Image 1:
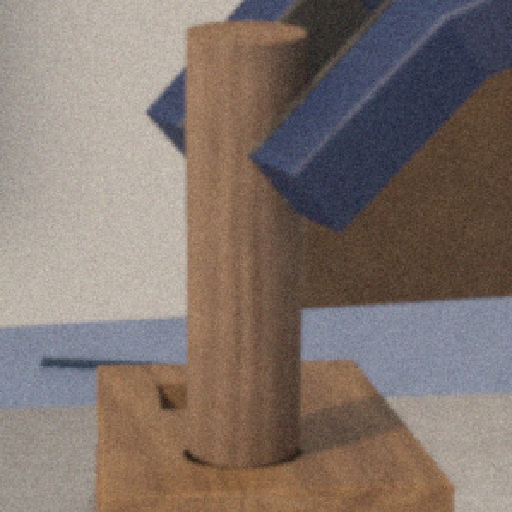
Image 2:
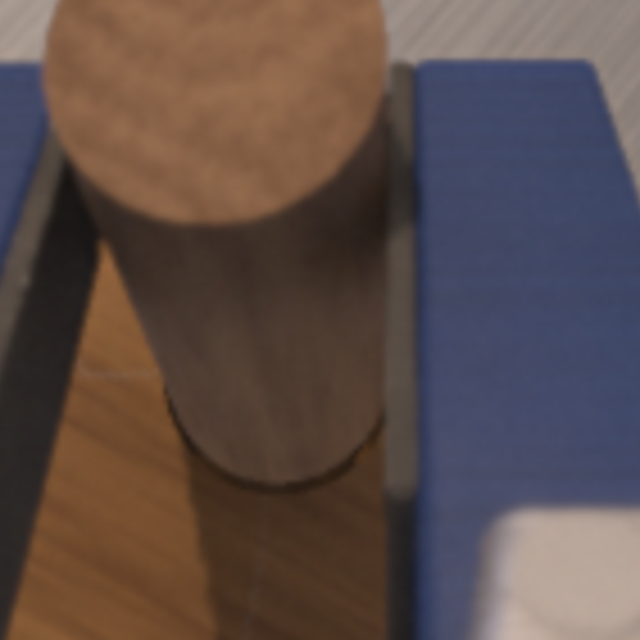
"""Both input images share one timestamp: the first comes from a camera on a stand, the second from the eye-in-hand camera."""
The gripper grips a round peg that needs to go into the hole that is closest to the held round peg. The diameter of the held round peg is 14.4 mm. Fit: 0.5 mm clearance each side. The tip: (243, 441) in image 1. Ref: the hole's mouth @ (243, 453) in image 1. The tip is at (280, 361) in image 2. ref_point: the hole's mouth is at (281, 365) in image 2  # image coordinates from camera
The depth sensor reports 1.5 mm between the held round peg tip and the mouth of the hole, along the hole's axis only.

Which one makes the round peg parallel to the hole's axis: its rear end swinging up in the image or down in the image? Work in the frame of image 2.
Down
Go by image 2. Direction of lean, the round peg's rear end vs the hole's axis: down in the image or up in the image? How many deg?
Up, 6.4°
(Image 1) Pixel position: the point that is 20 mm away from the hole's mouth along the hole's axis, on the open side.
(245, 299)
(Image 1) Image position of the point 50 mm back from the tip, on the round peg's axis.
(245, 62)
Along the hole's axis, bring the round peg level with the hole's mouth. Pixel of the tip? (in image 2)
(278, 364)
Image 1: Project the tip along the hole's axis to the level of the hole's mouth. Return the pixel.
(243, 453)
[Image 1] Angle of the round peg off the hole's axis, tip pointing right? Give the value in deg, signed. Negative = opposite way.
0.5
